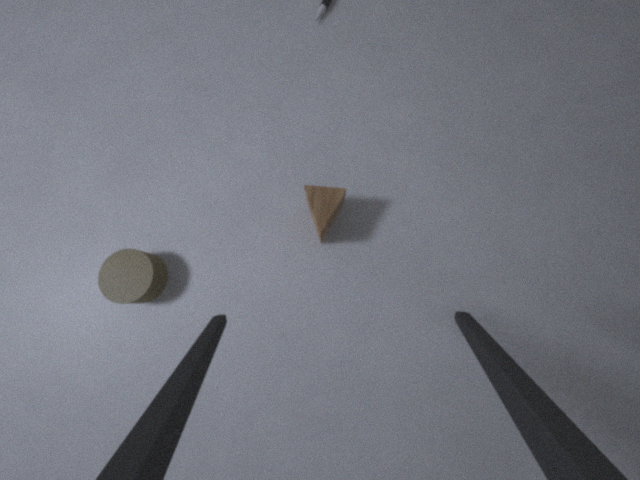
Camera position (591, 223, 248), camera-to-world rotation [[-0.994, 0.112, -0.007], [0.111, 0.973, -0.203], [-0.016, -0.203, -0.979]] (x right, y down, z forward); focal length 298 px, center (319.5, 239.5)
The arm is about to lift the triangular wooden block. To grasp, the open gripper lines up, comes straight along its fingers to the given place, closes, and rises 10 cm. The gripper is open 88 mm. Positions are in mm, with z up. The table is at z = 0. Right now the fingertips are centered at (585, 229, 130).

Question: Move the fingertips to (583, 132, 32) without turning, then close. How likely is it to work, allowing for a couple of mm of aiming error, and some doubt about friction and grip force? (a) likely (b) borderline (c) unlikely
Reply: b

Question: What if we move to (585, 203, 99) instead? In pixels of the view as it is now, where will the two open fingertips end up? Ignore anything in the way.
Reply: (243, 261) and (418, 258)

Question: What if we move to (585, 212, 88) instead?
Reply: (250, 281) and (414, 279)
